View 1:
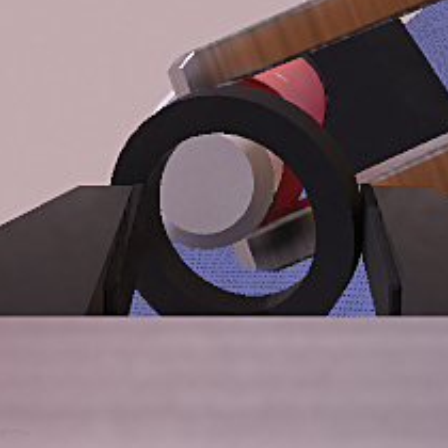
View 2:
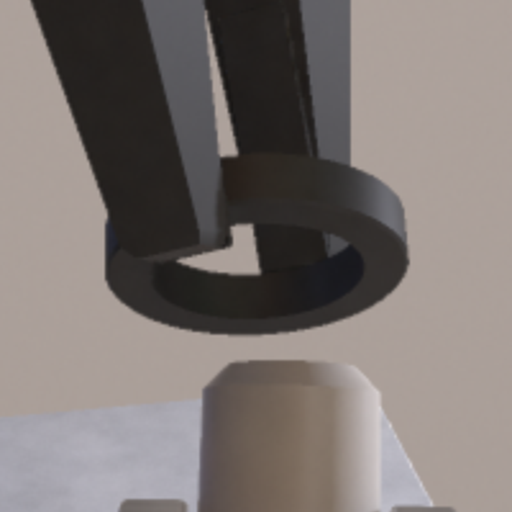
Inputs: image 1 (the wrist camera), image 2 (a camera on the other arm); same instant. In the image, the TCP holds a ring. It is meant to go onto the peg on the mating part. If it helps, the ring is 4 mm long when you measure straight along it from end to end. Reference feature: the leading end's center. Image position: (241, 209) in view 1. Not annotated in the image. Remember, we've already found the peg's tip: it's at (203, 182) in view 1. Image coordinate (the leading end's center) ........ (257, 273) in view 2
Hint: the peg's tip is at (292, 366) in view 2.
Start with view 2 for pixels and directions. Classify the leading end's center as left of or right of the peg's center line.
Left
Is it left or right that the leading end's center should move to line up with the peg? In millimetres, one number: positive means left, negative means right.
-3.0
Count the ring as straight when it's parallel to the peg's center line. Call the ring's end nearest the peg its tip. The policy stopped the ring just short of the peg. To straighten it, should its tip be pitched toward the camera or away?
Its tip should be pitched away from the camera.
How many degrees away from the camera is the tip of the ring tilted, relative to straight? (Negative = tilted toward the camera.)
-17.5°
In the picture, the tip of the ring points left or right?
right
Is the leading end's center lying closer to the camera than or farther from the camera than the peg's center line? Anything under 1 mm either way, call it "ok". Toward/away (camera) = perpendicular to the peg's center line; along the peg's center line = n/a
Closer
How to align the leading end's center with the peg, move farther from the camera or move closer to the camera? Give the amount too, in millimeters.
3.9 mm farther
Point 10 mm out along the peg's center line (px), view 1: (189, 199)
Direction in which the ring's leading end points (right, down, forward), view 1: [0.34, -0.13, 0.93]
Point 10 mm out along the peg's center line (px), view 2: (294, 241)
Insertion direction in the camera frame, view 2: [-0.02, 0.92, -0.38]
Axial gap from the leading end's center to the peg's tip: 6.8 mm
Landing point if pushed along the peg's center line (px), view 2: (254, 361)
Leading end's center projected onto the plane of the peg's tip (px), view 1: (248, 197)
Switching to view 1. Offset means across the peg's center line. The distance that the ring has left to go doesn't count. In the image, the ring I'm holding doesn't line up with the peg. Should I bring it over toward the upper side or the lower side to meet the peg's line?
upper
